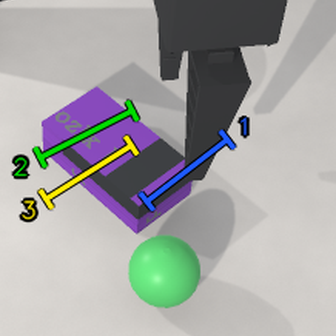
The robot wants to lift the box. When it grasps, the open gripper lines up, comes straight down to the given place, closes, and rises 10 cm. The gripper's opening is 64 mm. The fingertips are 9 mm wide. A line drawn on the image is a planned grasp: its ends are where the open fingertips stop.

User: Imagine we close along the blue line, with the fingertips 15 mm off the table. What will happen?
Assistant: A finger hits the box on the way in.
